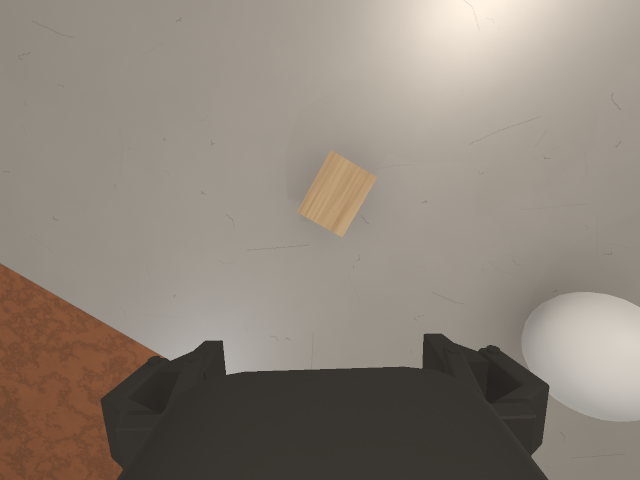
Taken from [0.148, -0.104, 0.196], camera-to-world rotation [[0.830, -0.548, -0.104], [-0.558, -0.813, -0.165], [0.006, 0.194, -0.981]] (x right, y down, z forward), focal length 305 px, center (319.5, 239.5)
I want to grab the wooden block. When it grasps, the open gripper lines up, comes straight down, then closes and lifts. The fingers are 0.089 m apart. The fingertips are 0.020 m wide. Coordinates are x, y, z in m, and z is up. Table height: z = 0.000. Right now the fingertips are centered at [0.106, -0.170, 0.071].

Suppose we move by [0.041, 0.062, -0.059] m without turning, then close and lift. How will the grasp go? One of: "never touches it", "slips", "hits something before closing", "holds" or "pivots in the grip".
holds

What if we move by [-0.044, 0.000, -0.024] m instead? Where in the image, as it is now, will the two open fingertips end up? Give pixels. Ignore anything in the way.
[173, 376] and [337, 371]

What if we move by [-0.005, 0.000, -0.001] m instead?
[215, 366] and [411, 359]

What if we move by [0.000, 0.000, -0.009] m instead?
[230, 350] and [416, 344]

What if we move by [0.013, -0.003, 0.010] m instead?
[246, 364] and [461, 357]

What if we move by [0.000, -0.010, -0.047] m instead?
[257, 327] and [404, 323]

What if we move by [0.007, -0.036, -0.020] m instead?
[288, 382] and [455, 376]

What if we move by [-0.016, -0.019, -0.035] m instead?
[240, 364] and [394, 360]

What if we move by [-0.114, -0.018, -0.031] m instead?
[106, 450] and [255, 445]
